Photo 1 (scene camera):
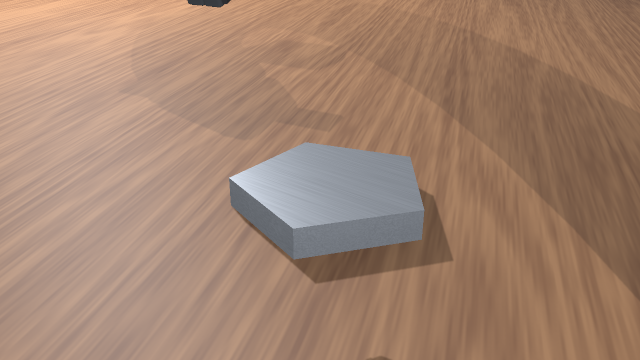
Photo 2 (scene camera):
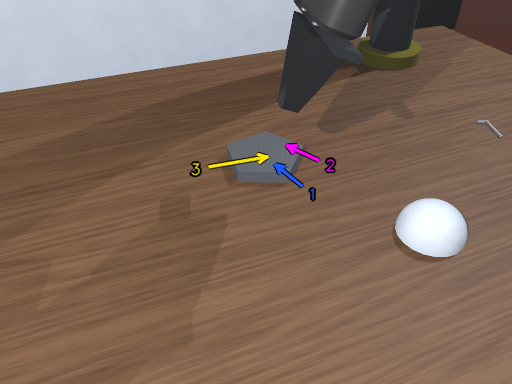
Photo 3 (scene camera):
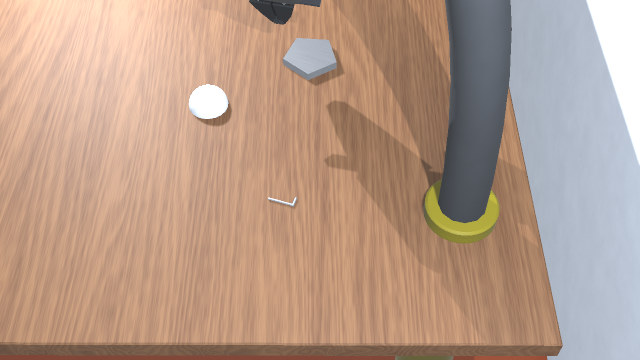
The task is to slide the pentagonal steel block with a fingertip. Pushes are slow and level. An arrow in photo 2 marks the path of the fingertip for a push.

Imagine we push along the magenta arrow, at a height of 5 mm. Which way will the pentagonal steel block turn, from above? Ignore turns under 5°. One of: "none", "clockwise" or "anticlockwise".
anticlockwise
